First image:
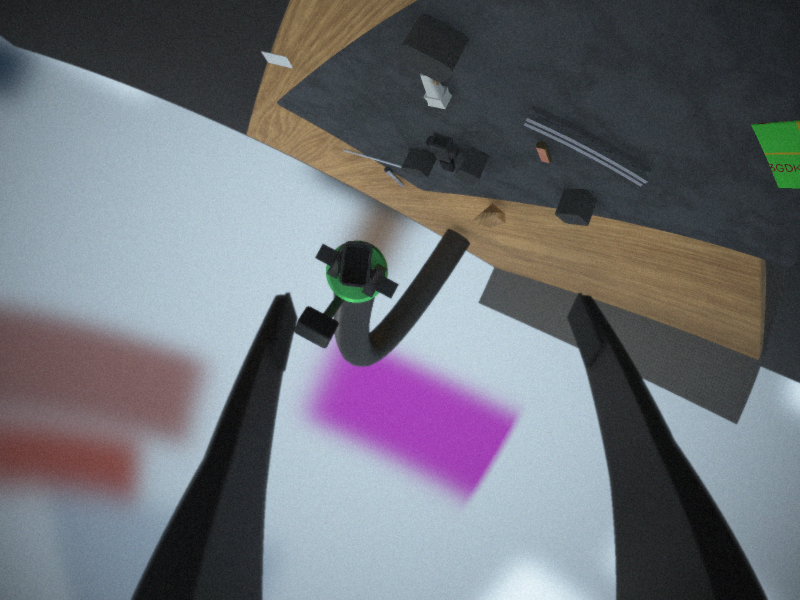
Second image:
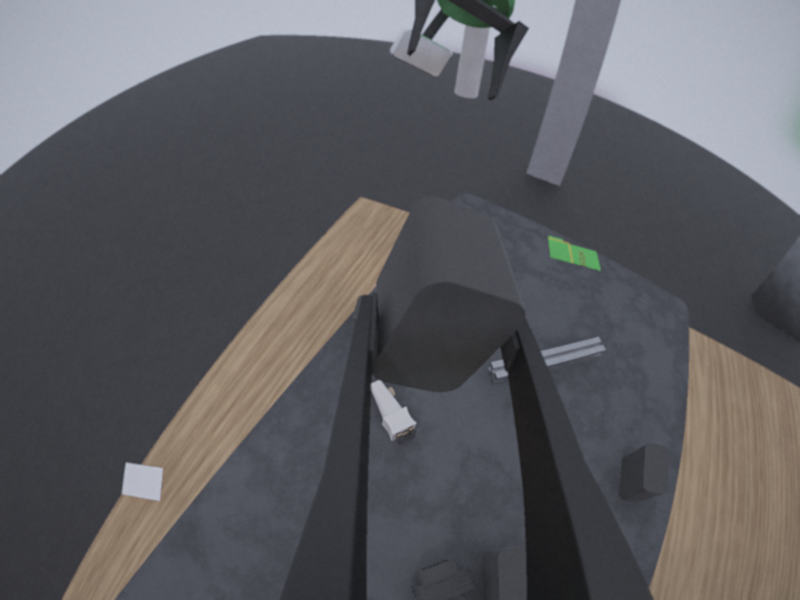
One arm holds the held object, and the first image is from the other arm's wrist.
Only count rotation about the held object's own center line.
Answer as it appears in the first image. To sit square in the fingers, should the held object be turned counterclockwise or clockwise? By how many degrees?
Clockwise, 22 deg

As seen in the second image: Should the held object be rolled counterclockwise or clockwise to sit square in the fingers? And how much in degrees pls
Counterclockwise, 22 deg

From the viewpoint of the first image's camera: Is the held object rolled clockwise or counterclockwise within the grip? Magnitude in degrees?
Counterclockwise, 22 deg

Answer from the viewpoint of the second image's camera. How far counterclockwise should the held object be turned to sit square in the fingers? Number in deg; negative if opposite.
22
